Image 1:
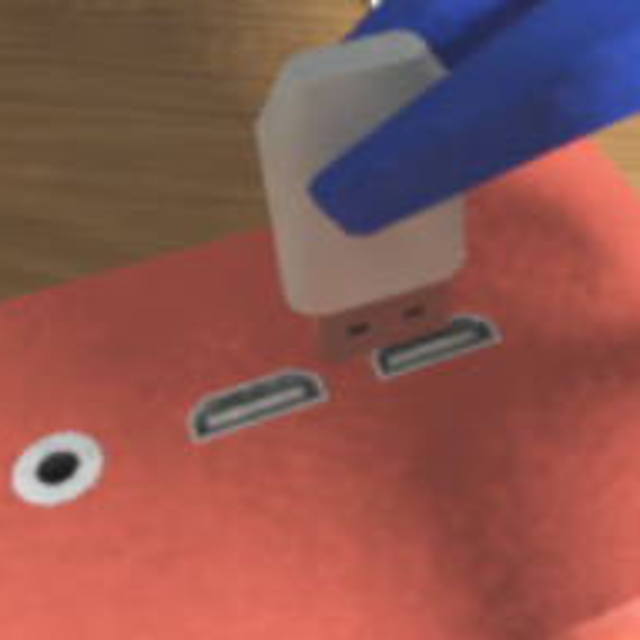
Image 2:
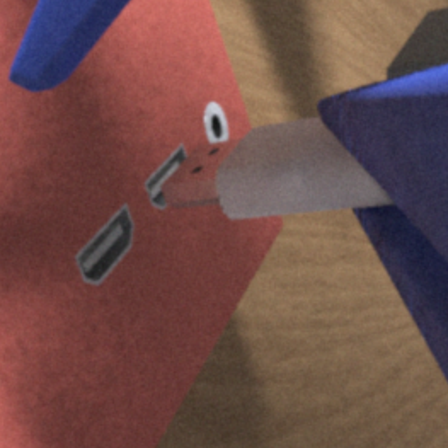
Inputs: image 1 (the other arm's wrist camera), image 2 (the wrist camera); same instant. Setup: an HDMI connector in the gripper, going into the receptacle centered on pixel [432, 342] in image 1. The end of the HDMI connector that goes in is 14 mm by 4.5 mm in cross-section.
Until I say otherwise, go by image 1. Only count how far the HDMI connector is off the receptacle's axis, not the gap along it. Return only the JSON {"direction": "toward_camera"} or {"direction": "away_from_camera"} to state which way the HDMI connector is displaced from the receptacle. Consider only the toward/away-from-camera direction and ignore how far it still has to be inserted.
{"direction": "toward_camera"}
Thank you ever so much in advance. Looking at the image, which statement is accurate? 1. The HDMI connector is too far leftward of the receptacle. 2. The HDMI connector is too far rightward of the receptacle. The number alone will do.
1
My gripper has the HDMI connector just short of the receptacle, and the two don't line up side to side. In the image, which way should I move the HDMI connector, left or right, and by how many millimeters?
Right, 5.8 mm
